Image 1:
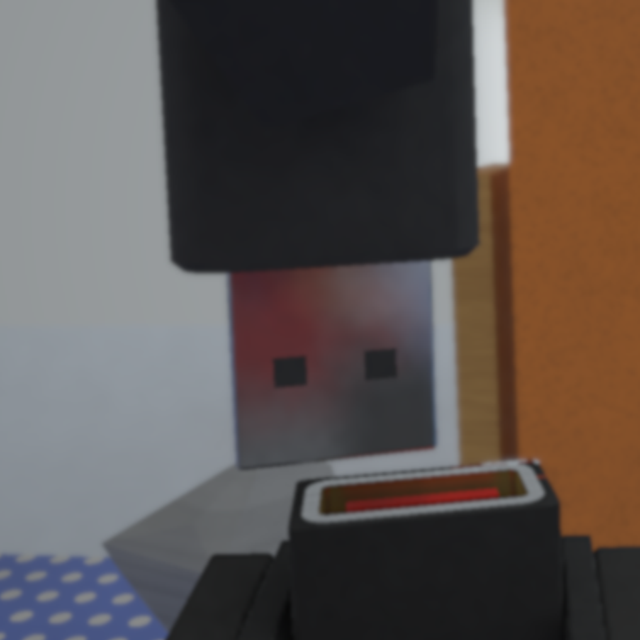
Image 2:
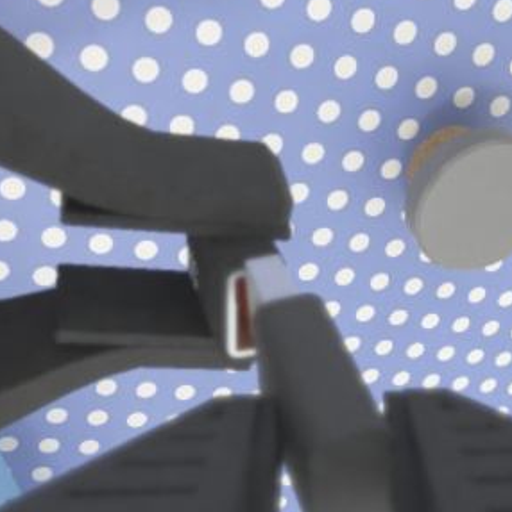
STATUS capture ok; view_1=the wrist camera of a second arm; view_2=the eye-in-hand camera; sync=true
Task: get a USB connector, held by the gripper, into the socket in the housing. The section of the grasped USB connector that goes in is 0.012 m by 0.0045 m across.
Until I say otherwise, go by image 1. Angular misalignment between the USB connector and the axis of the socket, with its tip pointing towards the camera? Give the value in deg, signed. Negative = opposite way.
-1.3

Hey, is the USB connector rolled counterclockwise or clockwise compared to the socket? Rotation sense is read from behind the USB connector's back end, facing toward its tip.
Counterclockwise

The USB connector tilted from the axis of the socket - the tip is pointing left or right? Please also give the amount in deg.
Left, 0.4°
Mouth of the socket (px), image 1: (423,491)
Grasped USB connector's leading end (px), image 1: (337,449)
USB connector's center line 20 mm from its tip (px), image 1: (323,125)
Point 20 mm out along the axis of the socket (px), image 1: (409,172)
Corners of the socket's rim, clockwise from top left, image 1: (321,486), (517,468), (530,497), (317,517)
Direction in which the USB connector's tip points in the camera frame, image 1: [0.02, 1.00, 0.09]
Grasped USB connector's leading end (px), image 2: (264,294)
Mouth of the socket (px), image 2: (253,313)
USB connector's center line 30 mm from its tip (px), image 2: (337,459)
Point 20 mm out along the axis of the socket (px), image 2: (298,411)
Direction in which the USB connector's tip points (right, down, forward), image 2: [-0.30, -0.62, 0.73]
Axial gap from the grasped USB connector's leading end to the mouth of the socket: 3 mm
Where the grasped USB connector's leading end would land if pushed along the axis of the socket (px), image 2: (258,281)
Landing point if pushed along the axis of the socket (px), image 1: (339,496)
